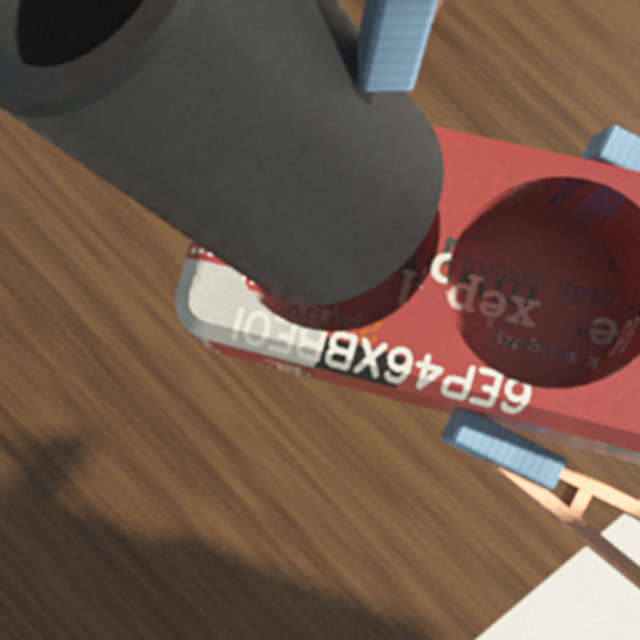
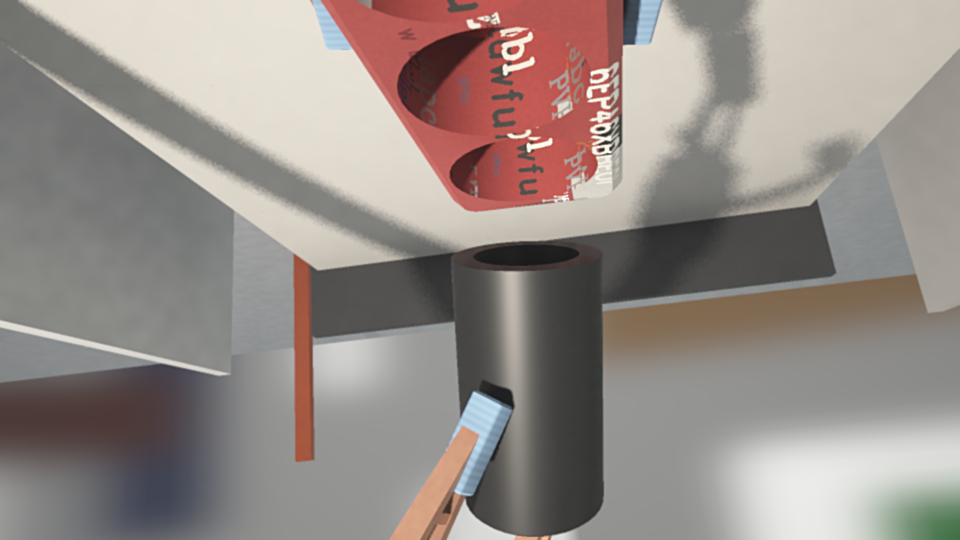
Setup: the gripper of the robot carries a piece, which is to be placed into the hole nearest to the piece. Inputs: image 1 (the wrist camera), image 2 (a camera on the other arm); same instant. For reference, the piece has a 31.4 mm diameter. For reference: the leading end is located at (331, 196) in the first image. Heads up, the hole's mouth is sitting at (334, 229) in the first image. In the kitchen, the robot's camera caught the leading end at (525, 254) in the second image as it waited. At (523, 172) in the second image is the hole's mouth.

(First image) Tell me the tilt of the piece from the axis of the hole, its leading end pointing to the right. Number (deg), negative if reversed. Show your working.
Leading end at (331, 196)
30 mm back along its center line: (220, 91)
If it were straight, that would be at (338, 132)
The difference has a component of 118.2 px to the left
At about 9.05 px/mm, that's 118.2 / 9.05 = 13.1 mm
Its rear end leans asin(13.1 / 30) = 26° that way, so its leading end points to the right
Answer: 26
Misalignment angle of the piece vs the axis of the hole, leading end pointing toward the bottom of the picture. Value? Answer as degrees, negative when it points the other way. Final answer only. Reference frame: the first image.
12
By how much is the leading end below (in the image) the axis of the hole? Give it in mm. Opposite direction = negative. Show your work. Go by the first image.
Leading end at (331, 196), hole at (334, 229)
Gap along the axis ≈ 18.0 mm
Pushed straight in, it lands at (328, 223)
Its miss has a component of 6.4 px toward the top of the picture
Scale that way ≈ 6.46 px/mm
Offset = 6.4 / 6.46 = 1.0 mm
Answer: -1.0
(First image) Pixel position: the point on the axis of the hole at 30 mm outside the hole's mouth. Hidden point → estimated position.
(340, 181)
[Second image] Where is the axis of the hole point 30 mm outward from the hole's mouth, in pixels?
(532, 309)
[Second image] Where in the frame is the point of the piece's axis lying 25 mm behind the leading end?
(529, 367)
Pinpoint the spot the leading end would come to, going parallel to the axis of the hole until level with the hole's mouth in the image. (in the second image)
(520, 175)
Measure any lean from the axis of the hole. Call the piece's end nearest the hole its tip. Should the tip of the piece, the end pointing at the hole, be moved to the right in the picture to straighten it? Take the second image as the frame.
No
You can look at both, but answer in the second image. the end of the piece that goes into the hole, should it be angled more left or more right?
left
